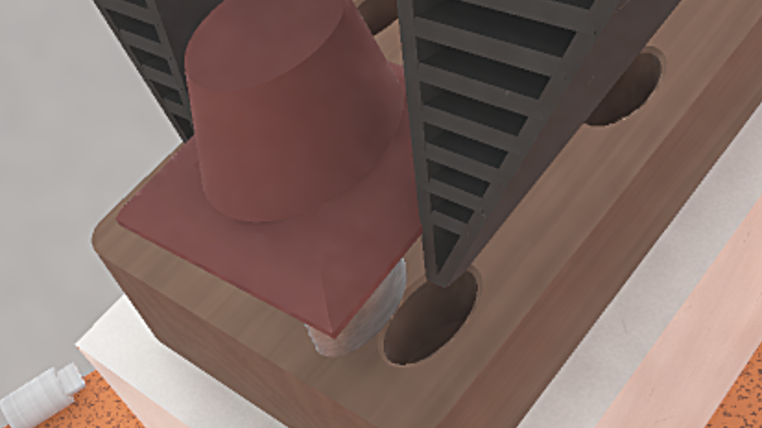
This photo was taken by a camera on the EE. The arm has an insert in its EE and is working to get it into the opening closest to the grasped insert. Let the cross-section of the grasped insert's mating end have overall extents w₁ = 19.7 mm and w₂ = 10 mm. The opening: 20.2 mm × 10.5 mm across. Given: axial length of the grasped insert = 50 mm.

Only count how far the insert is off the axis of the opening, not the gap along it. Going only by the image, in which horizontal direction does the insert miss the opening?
Leftward
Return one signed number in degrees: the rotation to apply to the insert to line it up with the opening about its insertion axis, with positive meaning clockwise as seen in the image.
2
